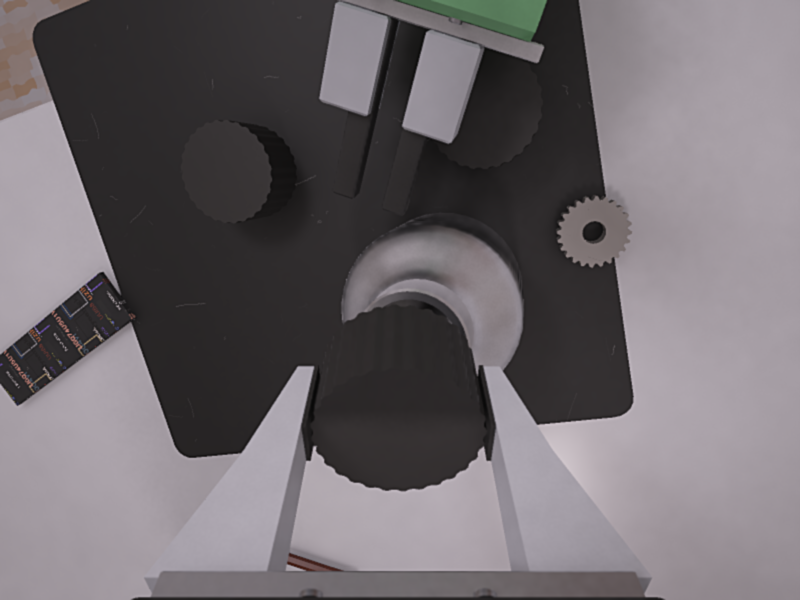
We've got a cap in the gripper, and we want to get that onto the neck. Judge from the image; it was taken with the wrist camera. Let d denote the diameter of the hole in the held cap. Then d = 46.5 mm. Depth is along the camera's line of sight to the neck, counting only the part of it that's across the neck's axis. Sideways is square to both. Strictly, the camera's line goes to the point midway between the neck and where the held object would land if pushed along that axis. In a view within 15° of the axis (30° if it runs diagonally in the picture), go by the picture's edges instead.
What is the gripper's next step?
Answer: Tilt the cap's tail end 19° left and 10° towards the camera, pivoting on its leading end. Then guide it straight on.
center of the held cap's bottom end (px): (398, 367)
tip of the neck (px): (411, 345)
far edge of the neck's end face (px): (386, 389)
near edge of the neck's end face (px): (438, 299)
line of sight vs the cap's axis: 40°
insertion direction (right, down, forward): [0.22, -0.25, 0.94]
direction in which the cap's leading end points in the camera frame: [0.00, -0.54, 0.84]
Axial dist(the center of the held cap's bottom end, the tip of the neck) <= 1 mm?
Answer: no
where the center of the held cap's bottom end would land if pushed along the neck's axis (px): (411, 345)
